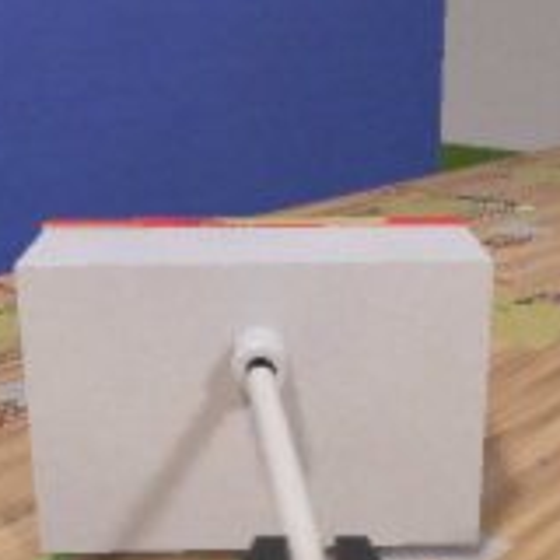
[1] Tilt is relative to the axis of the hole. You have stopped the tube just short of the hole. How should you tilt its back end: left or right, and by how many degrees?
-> Left, 5°

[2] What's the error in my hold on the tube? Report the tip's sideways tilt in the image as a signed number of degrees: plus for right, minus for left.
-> -5°
